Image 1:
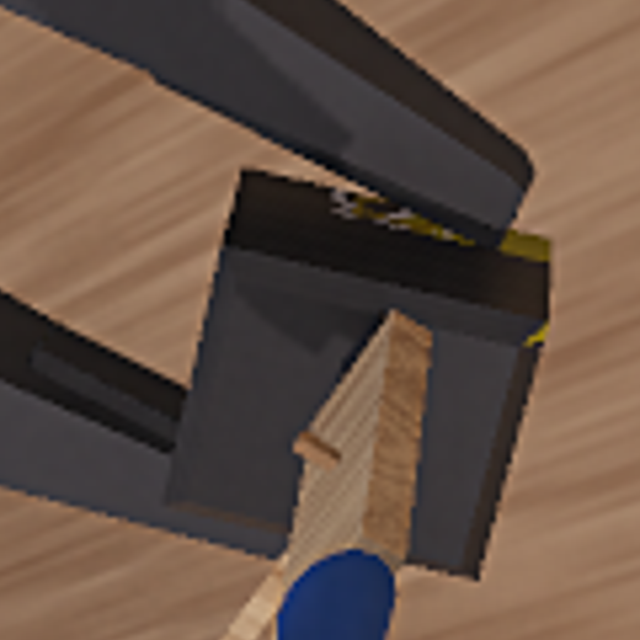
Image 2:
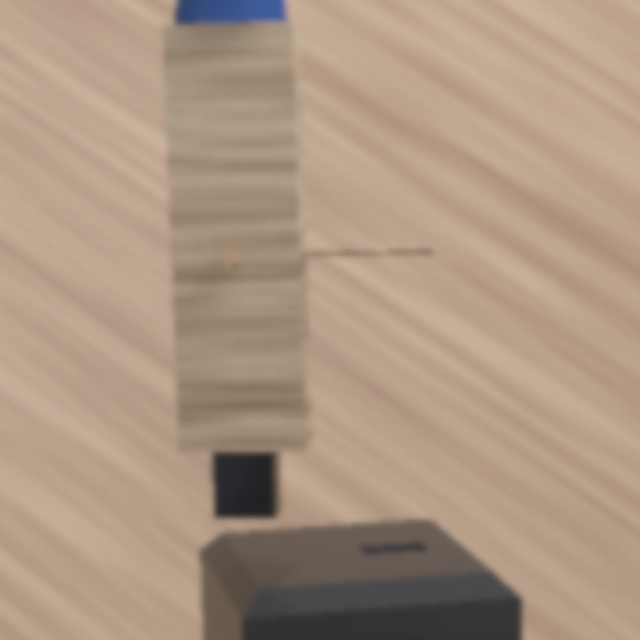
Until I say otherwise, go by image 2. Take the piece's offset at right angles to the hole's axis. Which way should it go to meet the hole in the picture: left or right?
Right
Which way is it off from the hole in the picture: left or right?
Left
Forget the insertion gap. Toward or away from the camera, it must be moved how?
Away from the camera
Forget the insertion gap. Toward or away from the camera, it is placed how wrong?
Too much toward the camera
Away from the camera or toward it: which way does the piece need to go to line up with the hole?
away
